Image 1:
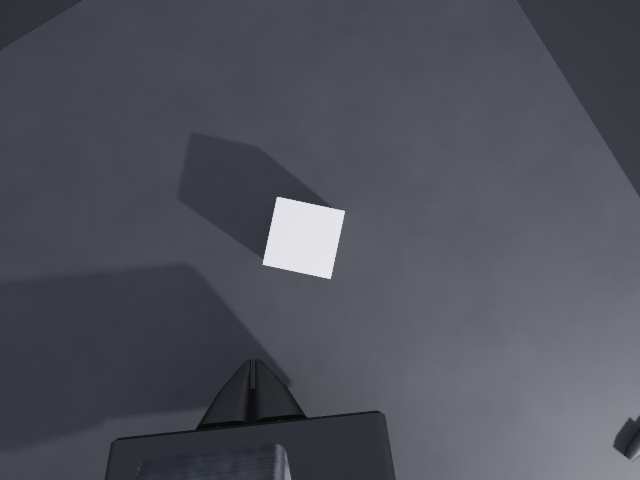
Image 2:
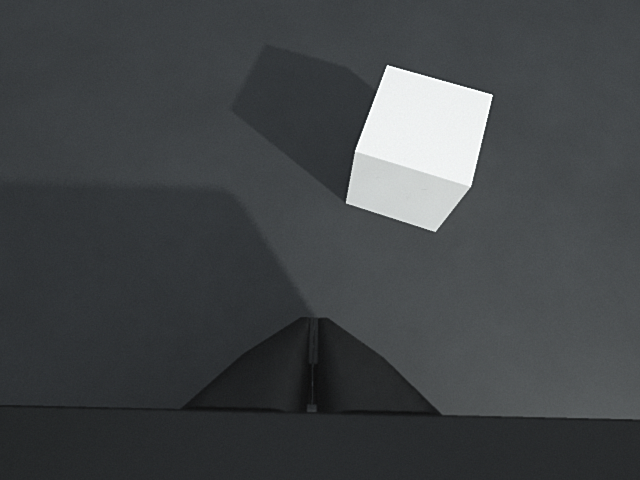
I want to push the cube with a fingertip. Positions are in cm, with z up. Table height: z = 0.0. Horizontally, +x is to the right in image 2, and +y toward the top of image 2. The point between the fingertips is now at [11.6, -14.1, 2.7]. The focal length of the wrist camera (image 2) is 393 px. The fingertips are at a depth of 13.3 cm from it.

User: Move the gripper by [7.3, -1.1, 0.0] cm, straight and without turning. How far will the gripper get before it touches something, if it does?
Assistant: All the way

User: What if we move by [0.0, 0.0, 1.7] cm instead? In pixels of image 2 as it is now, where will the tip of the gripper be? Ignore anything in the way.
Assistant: [313, 330]

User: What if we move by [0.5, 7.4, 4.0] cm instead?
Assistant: [332, 76]

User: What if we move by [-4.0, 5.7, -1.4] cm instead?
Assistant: [218, 201]

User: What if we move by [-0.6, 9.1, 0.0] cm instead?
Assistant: [300, 114]

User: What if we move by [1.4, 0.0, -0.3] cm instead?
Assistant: [354, 337]

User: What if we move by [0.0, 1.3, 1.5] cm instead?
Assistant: [313, 290]

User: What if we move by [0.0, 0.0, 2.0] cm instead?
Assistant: [313, 328]
